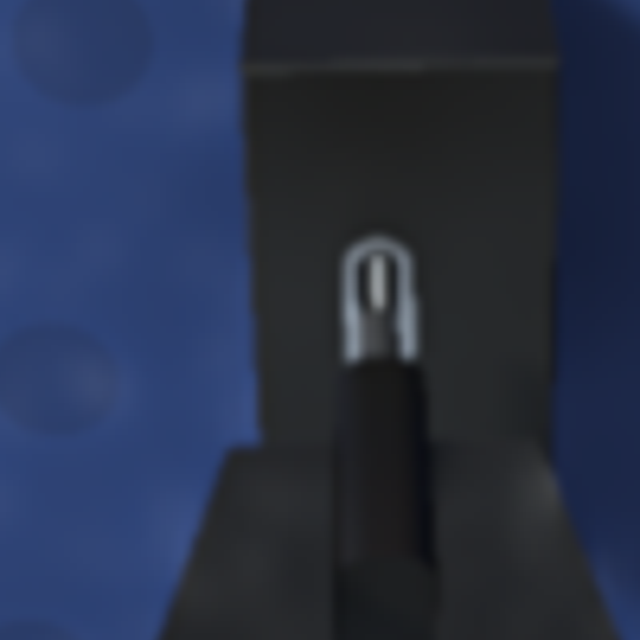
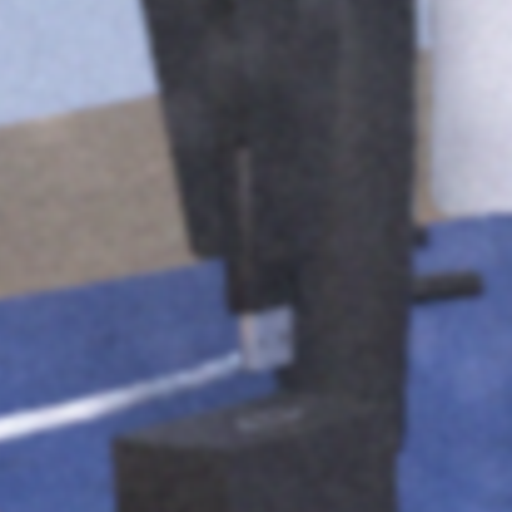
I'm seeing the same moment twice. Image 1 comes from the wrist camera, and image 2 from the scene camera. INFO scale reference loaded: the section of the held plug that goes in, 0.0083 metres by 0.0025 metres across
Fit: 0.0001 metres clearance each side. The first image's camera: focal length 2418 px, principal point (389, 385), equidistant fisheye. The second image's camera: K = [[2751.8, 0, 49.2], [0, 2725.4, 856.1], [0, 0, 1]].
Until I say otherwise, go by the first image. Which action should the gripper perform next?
It's lined up and straight, so slide it straight in.
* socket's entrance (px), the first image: (379, 310)
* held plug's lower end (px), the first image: (380, 363)
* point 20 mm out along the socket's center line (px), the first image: (383, 491)
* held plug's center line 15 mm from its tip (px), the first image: (383, 506)
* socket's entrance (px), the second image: (268, 418)
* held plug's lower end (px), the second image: (266, 366)
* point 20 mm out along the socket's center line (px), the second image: (260, 254)
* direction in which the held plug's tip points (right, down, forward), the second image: [0.07, 0.94, 0.34]
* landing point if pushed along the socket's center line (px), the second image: (268, 418)
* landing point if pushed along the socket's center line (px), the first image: (379, 310)
